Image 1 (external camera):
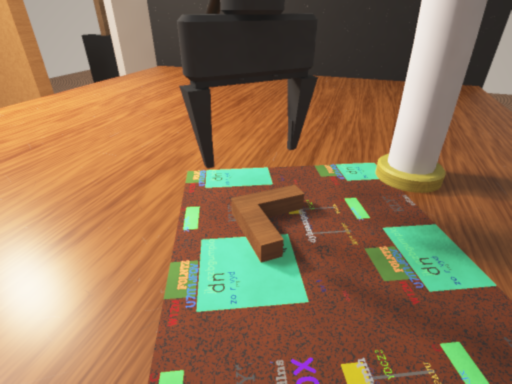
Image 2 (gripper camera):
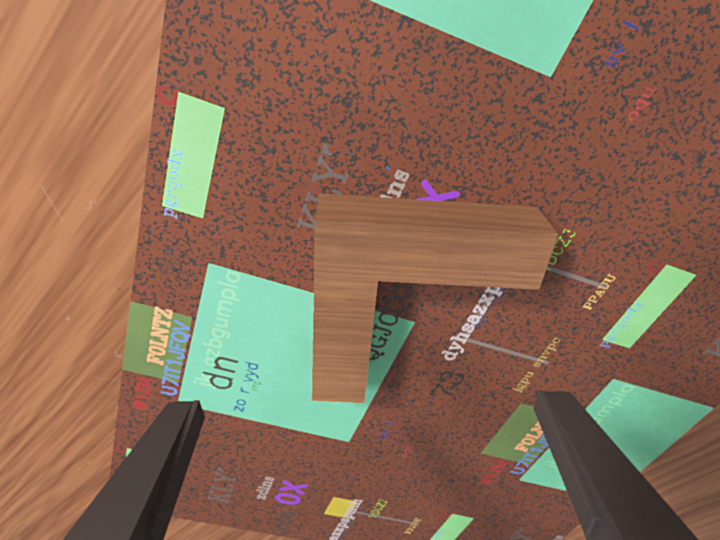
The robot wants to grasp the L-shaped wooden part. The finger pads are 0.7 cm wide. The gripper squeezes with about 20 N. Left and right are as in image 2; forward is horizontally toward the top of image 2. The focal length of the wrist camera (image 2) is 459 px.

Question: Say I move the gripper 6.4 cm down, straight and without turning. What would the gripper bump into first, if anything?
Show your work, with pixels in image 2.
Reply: Path of the gripper's tip: (368, 403) to (364, 270)
Height above the table: 8.1 cm to 1.7 cm
After 5.9 cm, a finger hits the L-shaped wooden part at (482, 281).
Answer: The L-shaped wooden part
